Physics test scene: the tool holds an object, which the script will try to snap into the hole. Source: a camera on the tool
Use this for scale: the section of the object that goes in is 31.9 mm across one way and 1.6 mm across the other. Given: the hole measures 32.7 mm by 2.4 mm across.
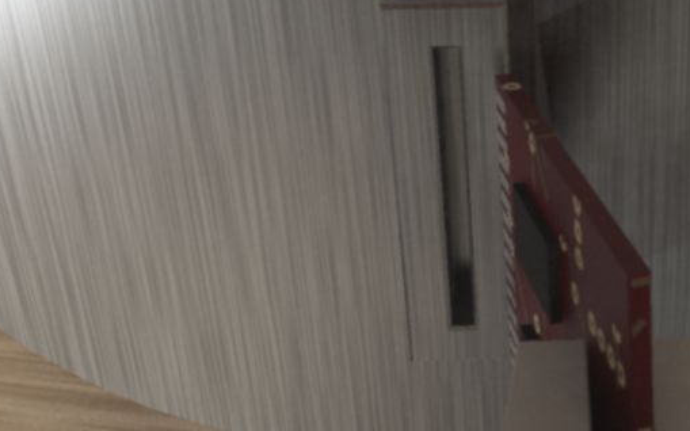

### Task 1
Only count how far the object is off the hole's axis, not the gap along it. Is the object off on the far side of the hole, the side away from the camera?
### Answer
Yes
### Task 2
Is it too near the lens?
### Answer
No
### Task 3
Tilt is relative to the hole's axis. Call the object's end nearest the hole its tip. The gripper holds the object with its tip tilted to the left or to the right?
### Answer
The tip is tilted to the left.
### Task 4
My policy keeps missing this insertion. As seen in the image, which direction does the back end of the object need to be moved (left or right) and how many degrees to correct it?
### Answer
Left, 14 degrees
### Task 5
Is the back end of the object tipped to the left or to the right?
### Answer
right
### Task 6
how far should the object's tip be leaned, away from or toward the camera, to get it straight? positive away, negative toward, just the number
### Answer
-10°
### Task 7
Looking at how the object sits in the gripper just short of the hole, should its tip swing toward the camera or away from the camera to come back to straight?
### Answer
Its tip should swing 10° toward the camera.
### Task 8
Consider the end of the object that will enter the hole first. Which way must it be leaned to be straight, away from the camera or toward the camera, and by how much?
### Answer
Toward the camera, 10°
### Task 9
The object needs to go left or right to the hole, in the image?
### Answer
Left
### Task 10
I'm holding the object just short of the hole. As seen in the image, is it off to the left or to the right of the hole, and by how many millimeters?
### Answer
To the right, 5.7 mm
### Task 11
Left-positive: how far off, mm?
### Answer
-5.7 mm
